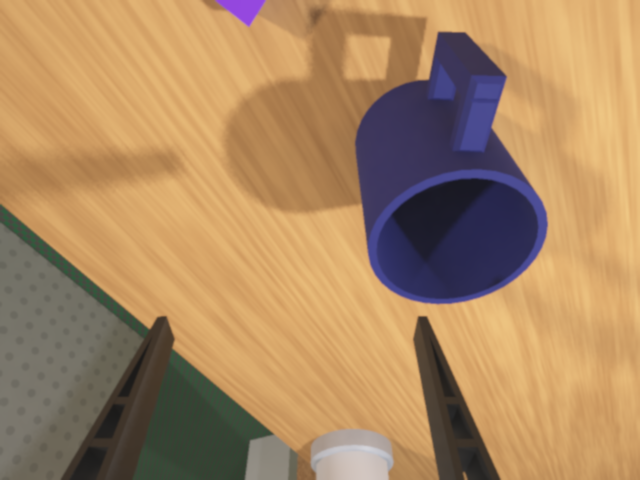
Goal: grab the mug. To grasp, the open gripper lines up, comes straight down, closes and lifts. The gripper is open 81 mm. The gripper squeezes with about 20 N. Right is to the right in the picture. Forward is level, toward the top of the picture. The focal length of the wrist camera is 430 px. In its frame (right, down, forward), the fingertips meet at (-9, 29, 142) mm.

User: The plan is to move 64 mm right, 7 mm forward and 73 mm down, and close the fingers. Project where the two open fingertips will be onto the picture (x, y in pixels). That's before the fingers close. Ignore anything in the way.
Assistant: (352, 189) and (532, 189)

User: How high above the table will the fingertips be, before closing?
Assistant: 56 mm

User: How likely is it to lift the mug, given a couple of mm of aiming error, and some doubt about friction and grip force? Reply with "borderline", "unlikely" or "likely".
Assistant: likely

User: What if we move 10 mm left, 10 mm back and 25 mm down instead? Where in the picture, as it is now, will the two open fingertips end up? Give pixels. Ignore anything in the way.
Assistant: (168, 293) and (376, 293)

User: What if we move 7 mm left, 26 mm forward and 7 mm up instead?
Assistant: (117, 289) and (405, 289)
